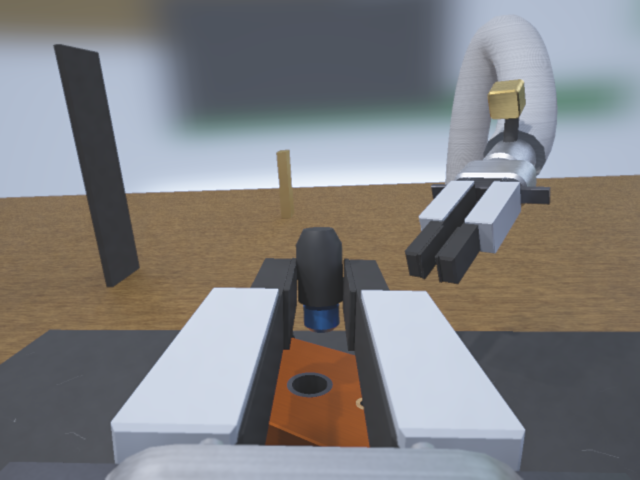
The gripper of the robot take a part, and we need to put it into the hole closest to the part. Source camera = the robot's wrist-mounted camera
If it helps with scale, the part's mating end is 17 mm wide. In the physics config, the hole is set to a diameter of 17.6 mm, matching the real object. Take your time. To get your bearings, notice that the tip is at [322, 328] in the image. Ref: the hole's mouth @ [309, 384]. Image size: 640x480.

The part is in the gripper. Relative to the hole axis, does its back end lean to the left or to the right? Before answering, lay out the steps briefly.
Tip at [322, 328]
30 mm back along its center line: [319, 266]
If it were straight, that would be at [322, 266]
The difference has a component of 2.7 px to the left
At about 2.18 px/mm, that's 2.7 / 2.18 = 1.2 mm
Its back end leans asin(1.2 / 30) = 2° that way, so its tip points to the right
Final answer: Left
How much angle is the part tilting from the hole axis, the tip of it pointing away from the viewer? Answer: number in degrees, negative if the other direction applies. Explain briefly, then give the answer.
If it were straight, the part would be seen about 66° from end-on
It's seen about 69° from end-on
Its back end leans 69 - 66 = 3° away from the viewer, so its tip points toward the viewer
Final answer: -3
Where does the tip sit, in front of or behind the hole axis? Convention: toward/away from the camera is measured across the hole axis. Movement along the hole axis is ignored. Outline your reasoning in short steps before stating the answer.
Tip at [322, 328], hole at [309, 384]
Gap along the axis ≈ 30.1 mm
Pushed straight in, it lands at [321, 386]
Its miss has a component of 1.9 px toward the viewer
Scale that way ≈ 1.11 px/mm
Offset = 1.9 / 1.11 = 1.7 mm
Final answer: In front
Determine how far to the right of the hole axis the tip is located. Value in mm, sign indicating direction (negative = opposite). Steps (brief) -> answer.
Tip at [322, 328], hole at [309, 384]
Gap along the axis ≈ 30.1 mm
Pushed straight in, it lands at [321, 386]
Its miss has a component of 11.9 px to the right
Scale that way ≈ 2.05 px/mm
Offset = 11.9 / 2.05 = 5.8 mm
Final answer: 5.8
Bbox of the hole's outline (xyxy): [291, 375, 327, 394]
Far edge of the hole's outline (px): [310, 374]
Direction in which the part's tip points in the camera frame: [0.04, 0.99, 0.16]
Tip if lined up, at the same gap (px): [309, 326]
